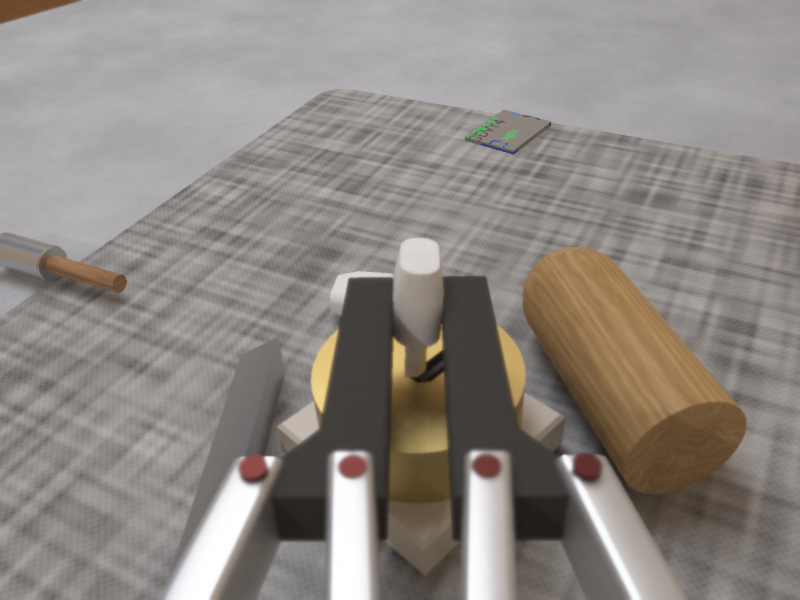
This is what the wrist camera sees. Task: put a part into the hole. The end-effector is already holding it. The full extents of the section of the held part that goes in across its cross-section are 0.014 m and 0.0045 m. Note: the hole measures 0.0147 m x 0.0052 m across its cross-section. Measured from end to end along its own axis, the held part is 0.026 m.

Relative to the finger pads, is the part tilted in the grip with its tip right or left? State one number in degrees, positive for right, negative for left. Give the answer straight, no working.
-3
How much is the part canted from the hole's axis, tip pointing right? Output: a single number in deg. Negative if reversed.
-4
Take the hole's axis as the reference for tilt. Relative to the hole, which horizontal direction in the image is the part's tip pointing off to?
Left
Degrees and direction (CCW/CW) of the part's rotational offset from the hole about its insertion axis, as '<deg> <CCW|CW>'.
44 CCW
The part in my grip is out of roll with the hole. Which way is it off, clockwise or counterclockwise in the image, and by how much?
Counterclockwise, by 44°.
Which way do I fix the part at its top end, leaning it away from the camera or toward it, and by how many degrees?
Toward the camera, 3°
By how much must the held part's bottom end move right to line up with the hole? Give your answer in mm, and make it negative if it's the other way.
5
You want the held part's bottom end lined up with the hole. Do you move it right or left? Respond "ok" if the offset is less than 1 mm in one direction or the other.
right
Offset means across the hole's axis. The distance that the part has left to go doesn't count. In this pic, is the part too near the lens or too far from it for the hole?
Too near
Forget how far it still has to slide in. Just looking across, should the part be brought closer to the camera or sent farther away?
farther away
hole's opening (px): (437, 364)
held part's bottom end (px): (414, 356)
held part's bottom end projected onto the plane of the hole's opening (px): (415, 372)
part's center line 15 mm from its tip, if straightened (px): (412, 303)
